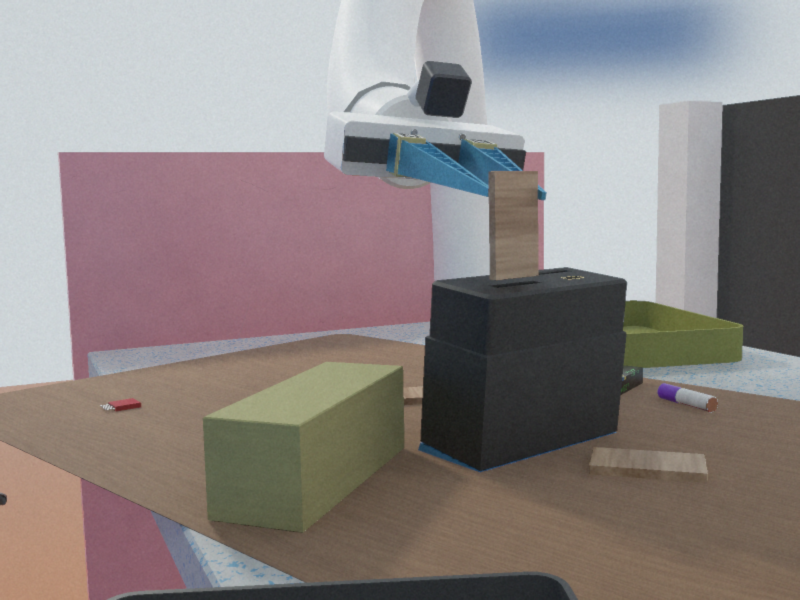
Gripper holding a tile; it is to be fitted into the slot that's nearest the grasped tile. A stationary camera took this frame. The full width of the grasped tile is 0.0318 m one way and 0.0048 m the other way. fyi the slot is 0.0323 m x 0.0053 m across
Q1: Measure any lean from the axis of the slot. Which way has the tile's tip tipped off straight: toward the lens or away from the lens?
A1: Toward the lens, by 4°.
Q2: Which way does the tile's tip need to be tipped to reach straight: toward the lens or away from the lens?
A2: Away from the lens, by 4°.
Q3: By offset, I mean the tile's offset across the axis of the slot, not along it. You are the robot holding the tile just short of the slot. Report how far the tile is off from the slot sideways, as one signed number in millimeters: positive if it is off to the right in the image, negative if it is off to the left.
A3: -1 mm
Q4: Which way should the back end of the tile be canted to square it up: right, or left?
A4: It should be canted right.
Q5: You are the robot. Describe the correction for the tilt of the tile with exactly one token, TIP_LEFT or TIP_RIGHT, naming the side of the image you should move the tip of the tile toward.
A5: TIP_LEFT
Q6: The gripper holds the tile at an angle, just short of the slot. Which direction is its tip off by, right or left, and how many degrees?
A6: Right, 4 degrees
